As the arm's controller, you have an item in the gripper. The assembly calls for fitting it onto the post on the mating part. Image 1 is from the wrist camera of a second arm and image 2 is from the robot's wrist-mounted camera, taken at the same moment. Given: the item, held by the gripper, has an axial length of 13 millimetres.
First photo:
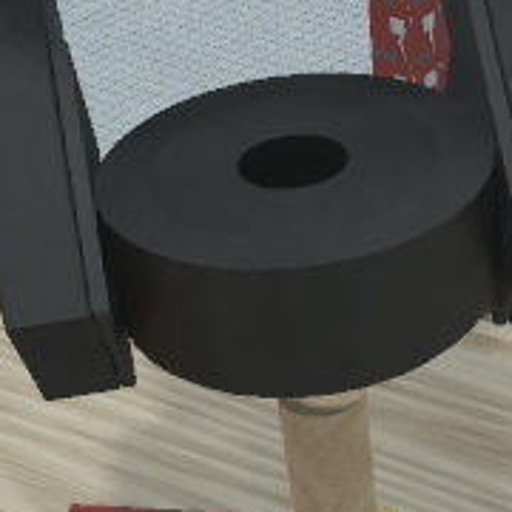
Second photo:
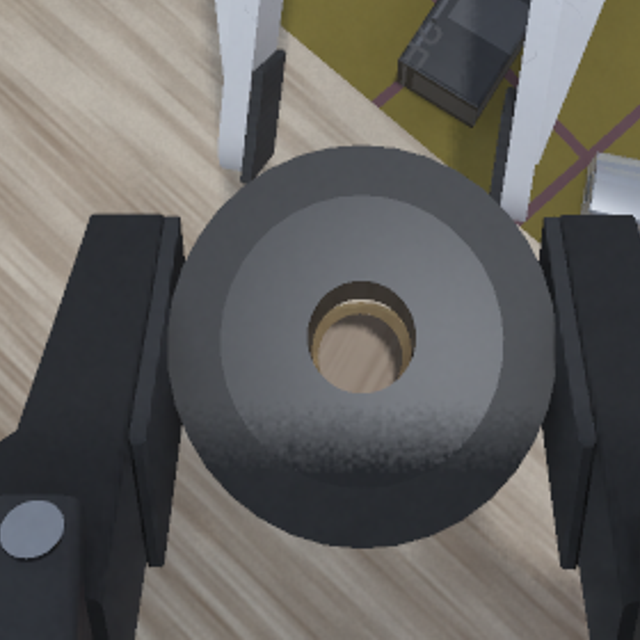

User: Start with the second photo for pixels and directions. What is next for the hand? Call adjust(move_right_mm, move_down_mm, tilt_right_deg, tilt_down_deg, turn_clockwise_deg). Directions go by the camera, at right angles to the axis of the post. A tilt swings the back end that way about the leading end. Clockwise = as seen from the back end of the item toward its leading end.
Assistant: adjust(-0.1, -0.3, 0, 0, 0)
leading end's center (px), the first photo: (308, 290)
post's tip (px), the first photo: (321, 389)
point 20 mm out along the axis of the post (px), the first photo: (299, 200)
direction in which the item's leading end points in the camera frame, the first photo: [0.08, 0.70, 0.71]
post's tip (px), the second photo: (360, 356)
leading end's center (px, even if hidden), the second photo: (361, 349)
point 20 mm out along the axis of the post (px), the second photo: (359, 337)
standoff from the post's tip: 0.011 m
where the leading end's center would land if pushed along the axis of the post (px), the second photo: (361, 359)
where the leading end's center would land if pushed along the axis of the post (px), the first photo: (319, 387)
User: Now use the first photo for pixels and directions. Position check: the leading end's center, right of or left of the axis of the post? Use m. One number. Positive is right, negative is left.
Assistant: 0.000
